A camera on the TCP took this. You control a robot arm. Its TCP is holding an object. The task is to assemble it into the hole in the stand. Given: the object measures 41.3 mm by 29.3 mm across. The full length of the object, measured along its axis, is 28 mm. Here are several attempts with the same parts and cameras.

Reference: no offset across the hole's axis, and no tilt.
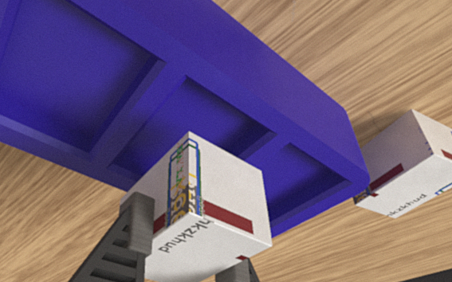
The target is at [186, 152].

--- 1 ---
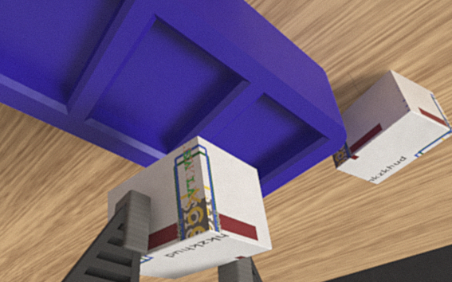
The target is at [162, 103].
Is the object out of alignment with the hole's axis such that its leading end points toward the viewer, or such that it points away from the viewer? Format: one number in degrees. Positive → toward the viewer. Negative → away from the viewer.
10
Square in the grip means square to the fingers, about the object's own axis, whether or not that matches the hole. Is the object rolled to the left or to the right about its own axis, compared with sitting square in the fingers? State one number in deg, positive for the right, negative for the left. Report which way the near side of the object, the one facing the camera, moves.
10
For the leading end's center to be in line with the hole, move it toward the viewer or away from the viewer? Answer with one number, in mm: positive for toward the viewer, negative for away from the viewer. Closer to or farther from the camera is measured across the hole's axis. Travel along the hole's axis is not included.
5.6
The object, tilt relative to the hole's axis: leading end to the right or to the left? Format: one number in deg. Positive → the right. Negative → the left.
-6
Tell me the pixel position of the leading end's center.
[180, 180]
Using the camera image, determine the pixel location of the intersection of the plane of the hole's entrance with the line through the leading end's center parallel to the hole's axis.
[181, 116]

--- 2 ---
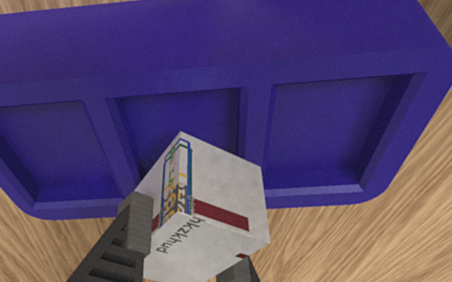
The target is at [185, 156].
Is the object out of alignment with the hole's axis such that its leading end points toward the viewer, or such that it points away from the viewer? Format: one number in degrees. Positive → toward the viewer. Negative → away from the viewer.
0
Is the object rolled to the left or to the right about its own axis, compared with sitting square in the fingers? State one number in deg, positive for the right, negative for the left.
-6
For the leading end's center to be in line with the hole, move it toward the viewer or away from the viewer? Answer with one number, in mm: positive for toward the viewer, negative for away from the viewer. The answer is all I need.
7.5
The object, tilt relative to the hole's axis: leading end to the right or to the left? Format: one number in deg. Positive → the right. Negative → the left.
1
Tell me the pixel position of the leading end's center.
[187, 185]
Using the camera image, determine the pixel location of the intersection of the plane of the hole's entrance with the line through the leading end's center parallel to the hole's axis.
[187, 171]

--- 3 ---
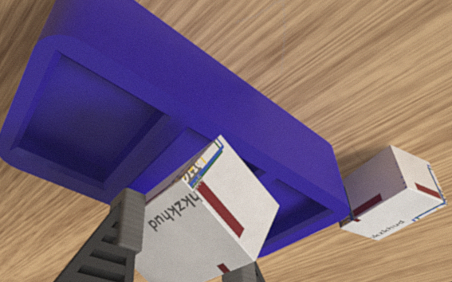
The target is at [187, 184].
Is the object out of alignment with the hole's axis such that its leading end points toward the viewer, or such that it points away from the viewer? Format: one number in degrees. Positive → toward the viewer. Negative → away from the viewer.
-19
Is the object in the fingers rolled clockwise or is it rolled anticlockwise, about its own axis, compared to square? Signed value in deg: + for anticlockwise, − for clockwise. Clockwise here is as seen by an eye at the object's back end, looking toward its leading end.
-3
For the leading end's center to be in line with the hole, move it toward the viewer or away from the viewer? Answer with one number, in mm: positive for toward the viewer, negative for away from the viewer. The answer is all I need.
-16.7
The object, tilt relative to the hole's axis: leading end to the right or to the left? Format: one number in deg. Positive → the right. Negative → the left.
23
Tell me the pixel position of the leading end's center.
[206, 199]
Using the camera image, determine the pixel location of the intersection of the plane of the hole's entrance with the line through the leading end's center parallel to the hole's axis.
[206, 157]

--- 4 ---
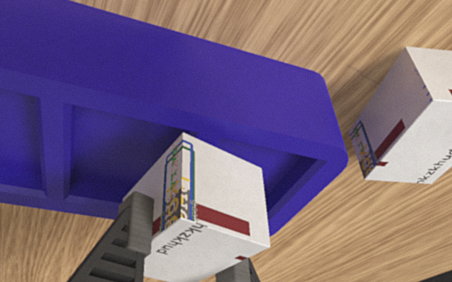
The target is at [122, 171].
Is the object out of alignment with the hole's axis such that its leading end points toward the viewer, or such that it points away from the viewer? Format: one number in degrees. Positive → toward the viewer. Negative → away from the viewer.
2
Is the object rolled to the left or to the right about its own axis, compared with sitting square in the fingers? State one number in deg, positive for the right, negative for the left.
-4
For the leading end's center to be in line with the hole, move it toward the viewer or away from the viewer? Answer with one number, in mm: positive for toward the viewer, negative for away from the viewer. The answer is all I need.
-4.0
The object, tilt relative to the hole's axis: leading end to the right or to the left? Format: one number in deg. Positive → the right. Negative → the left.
0
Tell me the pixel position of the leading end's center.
[187, 184]
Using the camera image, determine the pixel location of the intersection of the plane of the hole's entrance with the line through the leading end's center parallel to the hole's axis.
[187, 169]

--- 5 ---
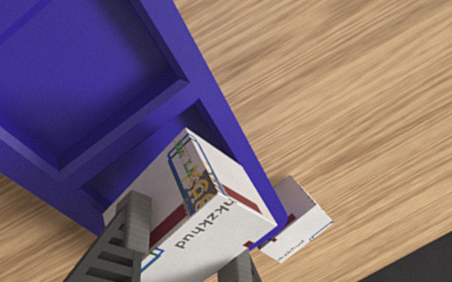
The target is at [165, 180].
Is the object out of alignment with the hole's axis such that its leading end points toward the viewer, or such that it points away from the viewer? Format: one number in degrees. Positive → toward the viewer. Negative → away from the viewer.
3
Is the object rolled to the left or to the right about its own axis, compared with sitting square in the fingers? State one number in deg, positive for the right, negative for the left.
9
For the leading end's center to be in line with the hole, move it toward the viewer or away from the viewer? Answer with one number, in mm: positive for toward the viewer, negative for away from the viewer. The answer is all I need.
-2.6
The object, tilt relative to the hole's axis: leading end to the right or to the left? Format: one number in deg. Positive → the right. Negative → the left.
4
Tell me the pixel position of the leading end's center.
[173, 189]
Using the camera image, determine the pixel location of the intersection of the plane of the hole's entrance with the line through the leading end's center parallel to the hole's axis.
[165, 174]

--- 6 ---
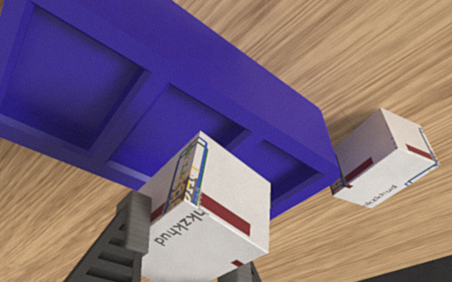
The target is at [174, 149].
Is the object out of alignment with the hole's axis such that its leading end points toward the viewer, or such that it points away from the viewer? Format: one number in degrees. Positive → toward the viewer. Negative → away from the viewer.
-7
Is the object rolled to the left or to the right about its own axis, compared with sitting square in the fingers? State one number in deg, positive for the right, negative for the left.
0
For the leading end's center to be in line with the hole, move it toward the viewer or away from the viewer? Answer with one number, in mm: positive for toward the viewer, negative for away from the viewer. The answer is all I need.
-10.2
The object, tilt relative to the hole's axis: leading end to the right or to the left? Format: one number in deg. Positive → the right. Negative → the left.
10
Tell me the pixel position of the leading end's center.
[196, 190]
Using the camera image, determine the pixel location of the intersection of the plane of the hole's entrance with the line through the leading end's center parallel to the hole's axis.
[195, 131]

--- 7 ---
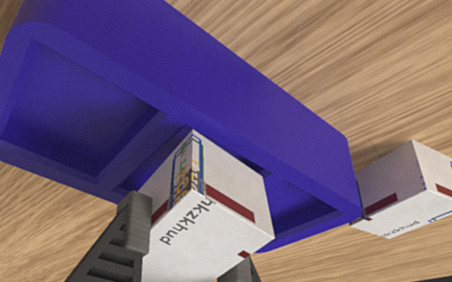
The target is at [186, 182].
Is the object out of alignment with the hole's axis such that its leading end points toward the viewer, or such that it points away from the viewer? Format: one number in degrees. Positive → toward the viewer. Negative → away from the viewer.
-17
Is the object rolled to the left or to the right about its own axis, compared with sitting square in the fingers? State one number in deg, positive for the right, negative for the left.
1
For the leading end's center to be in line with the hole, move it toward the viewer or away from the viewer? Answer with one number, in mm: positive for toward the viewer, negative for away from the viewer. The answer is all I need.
-9.8
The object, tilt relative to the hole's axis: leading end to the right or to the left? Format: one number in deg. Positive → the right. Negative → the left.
-1
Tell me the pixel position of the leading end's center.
[189, 192]
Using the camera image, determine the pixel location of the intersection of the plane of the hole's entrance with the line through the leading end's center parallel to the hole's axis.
[191, 168]
